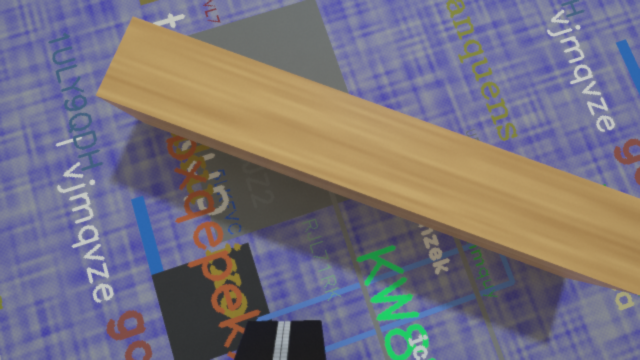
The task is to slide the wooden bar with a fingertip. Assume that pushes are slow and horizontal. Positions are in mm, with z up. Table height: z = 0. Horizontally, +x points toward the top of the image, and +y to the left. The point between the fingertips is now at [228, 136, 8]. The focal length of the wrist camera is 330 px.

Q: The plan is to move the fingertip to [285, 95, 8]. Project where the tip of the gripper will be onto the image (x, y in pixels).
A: [408, 157]

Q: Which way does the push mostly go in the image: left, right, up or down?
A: up

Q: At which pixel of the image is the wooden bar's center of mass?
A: [368, 159]

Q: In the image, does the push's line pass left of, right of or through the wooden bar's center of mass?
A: Right of it

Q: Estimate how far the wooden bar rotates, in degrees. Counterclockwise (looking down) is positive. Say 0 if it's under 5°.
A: 20
